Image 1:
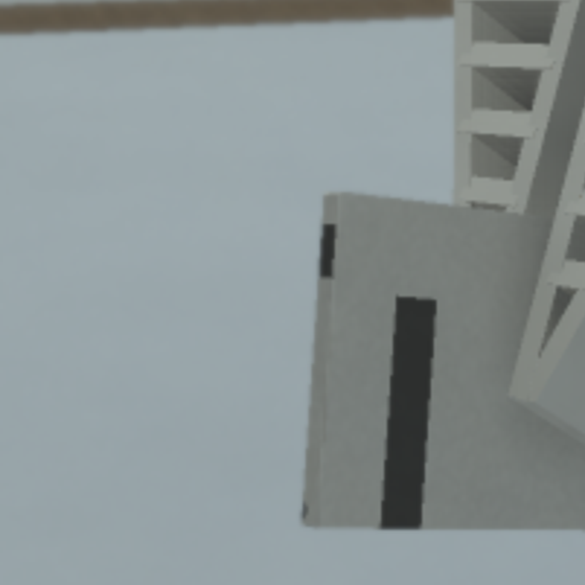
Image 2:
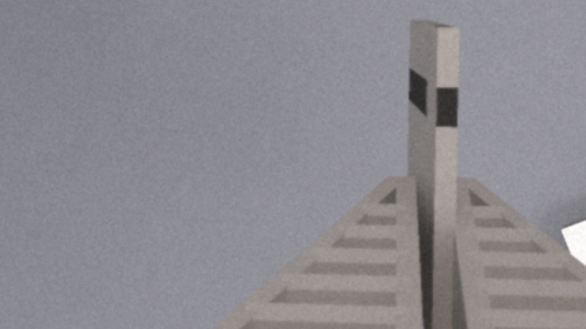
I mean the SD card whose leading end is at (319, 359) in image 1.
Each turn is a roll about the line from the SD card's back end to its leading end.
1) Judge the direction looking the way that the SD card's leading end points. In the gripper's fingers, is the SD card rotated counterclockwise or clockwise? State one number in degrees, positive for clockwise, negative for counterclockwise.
6
